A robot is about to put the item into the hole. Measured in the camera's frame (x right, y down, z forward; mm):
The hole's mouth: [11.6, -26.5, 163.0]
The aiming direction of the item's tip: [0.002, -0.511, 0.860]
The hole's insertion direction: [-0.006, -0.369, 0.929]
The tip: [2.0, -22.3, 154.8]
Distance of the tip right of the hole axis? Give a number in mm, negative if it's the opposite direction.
-10
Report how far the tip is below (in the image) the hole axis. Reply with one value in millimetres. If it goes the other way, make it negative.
1
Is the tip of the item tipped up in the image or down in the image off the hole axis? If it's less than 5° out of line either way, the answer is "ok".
Up
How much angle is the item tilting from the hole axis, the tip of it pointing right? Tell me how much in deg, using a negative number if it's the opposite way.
0
